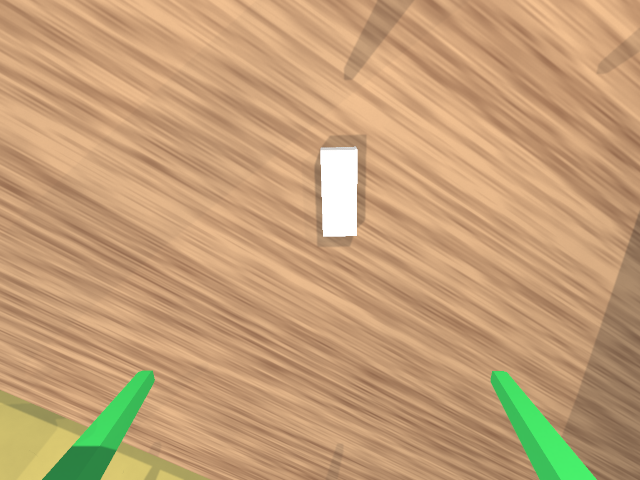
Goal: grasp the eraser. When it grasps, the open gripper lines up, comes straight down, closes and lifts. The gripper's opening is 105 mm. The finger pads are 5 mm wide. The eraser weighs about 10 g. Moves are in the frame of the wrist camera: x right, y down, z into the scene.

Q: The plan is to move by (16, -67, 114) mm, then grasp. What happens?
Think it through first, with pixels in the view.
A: Open fingertips: (260, 201) and (430, 199)
Their height above the table: 4 mm
Way in: clear.
The fingers overlap it by 7 mm from their tips.
Width at the pads: 21 mm
Once gripped, the pads press on it head-on.
Weight: about 10 g
Center of mass: (339, 192), 6 mm horizontally from the middle of where it's gripped
The pads can hold that.
Answer: It's held firmly, and lifts cleanly.

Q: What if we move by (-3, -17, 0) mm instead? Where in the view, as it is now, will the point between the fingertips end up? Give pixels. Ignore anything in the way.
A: (311, 321)

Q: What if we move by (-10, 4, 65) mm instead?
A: (299, 335)

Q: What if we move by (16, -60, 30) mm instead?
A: (361, 194)

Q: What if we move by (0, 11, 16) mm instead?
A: (319, 388)
